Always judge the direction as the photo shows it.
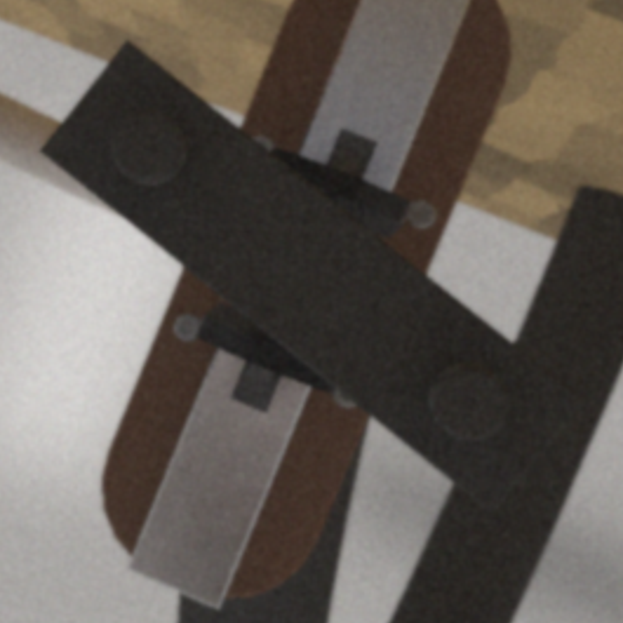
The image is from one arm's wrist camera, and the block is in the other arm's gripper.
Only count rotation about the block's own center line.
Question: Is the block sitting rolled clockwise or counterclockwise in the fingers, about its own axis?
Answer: Clockwise
